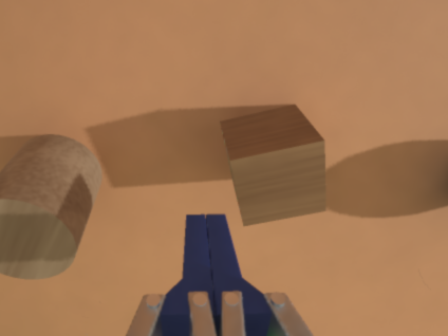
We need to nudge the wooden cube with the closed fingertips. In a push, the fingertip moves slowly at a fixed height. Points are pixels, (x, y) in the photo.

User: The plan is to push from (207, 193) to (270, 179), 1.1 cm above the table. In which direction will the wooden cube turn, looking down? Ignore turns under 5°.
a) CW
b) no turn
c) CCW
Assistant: c
